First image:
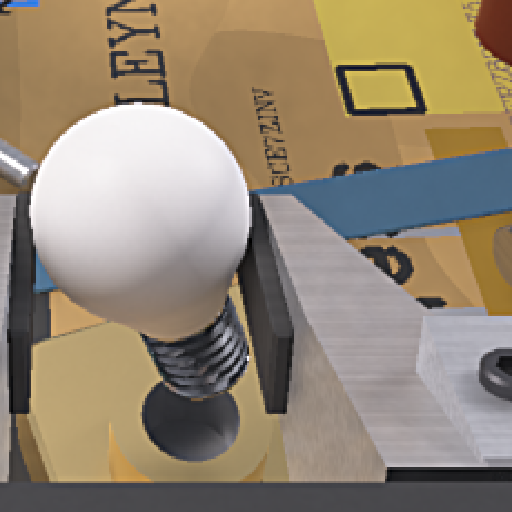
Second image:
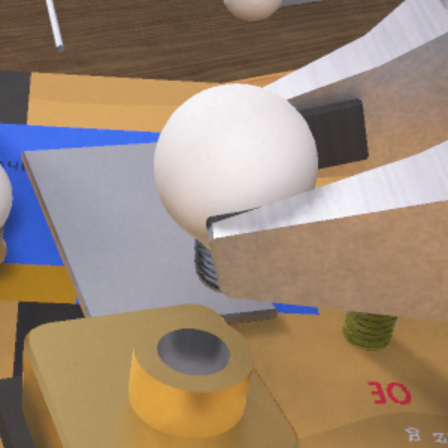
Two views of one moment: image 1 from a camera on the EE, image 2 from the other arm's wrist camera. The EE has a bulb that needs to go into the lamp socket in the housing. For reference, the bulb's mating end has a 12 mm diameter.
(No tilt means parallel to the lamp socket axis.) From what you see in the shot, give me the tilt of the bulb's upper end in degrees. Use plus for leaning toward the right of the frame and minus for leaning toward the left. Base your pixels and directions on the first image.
-21°
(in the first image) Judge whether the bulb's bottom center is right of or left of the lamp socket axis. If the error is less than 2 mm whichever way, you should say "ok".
ok
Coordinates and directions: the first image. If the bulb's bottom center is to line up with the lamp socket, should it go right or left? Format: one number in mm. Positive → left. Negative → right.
1.0
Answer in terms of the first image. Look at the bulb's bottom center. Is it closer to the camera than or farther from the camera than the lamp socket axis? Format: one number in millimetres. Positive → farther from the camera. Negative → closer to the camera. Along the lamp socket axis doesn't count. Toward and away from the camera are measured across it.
-3.6
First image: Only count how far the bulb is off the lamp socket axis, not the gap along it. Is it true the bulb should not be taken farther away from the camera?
No
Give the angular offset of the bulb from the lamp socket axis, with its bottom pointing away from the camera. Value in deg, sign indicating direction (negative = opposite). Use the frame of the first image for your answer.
-3
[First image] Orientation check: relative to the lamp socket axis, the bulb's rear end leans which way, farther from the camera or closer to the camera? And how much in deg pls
farther, 3 deg
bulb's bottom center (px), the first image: (205, 362)
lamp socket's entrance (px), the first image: (190, 416)
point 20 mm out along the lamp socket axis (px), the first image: (201, 331)
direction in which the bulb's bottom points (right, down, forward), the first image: [0.34, 0.76, 0.55]
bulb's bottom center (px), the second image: (228, 267)
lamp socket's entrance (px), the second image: (193, 351)
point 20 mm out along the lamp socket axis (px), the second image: (207, 262)
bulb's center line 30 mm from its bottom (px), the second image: (236, 152)
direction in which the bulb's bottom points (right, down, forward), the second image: [0.06, 0.56, 0.83]
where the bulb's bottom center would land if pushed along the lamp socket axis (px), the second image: (213, 351)
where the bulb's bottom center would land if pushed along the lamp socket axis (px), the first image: (195, 441)
